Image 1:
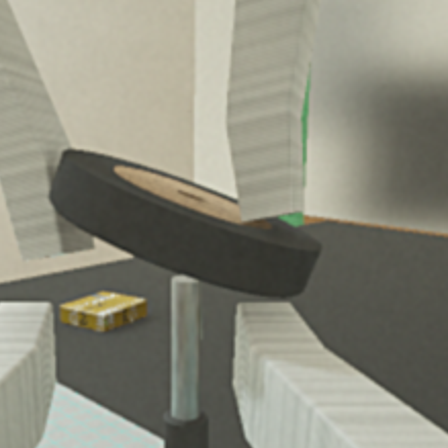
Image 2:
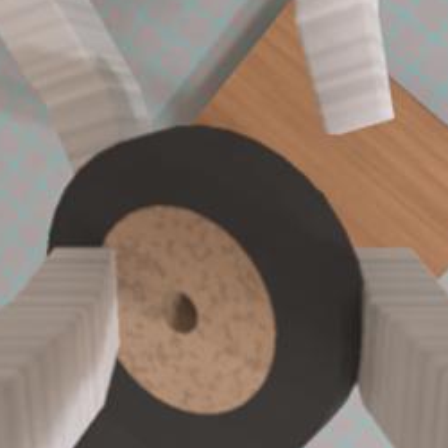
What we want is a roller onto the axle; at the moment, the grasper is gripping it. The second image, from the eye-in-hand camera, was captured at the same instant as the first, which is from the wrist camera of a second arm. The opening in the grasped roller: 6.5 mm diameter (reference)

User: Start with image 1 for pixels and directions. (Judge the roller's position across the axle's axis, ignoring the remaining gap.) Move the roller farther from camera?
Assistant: Yes
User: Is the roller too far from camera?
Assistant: No
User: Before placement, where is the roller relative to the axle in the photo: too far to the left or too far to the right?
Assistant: It's too far to the left.
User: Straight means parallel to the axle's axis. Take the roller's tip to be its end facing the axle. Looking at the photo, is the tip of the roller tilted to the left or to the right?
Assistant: To the left.
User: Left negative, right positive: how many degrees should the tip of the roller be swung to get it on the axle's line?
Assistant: 20°
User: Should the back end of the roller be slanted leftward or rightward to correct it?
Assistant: It should be slanted leftward.
